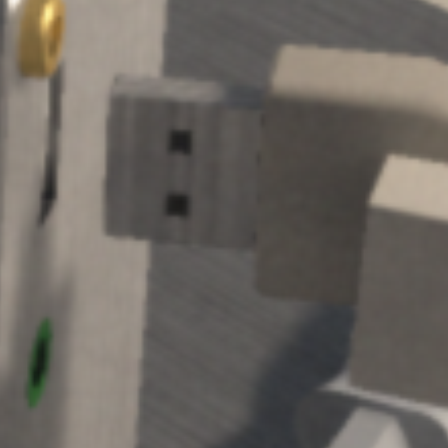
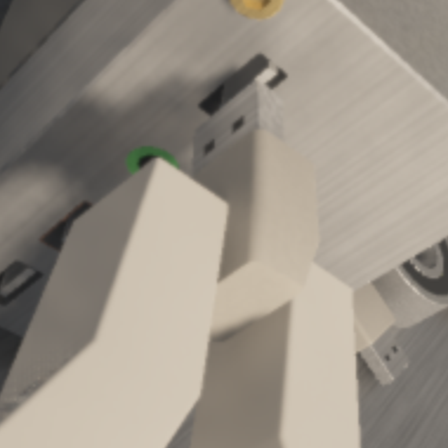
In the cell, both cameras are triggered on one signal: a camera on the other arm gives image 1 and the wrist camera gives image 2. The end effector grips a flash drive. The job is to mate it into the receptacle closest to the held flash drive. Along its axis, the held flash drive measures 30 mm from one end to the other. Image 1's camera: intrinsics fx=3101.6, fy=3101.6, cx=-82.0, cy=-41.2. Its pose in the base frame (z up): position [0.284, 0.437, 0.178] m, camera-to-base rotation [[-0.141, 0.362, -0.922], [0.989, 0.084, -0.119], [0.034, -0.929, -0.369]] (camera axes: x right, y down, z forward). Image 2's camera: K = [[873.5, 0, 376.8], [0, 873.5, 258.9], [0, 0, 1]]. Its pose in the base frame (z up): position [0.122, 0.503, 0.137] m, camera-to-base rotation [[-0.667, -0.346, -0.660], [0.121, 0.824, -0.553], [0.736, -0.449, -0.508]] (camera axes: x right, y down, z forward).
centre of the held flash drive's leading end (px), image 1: (109, 154)
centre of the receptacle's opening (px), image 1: (51, 143)
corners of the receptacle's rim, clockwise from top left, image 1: (64, 56), (55, 203), (38, 231), (46, 81)
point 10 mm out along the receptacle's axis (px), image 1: (177, 164)
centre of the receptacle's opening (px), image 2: (242, 91)
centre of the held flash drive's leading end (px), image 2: (237, 114)
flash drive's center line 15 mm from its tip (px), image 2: (236, 201)
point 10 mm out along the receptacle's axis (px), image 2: (234, 142)
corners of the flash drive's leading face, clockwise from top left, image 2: (193, 130), (256, 77), (283, 97), (220, 147)
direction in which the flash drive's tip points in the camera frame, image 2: [-0.09, -0.78, 0.62]
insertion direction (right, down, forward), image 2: [-0.01, -0.76, 0.65]
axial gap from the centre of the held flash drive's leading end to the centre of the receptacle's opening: 4.7 mm
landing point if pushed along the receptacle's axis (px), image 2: (241, 90)
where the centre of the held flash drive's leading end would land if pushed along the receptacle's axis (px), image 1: (51, 145)
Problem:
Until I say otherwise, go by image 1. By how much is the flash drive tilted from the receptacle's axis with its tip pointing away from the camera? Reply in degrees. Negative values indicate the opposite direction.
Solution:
-4
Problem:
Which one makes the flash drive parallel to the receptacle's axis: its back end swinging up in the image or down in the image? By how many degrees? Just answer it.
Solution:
4° down
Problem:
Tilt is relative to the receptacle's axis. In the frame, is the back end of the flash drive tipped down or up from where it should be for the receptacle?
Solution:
up
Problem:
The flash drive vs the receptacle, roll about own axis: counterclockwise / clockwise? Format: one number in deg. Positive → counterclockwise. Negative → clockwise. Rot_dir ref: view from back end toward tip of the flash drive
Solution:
-1
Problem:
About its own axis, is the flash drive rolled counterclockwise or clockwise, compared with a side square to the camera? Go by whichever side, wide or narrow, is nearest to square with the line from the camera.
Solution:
counterclockwise
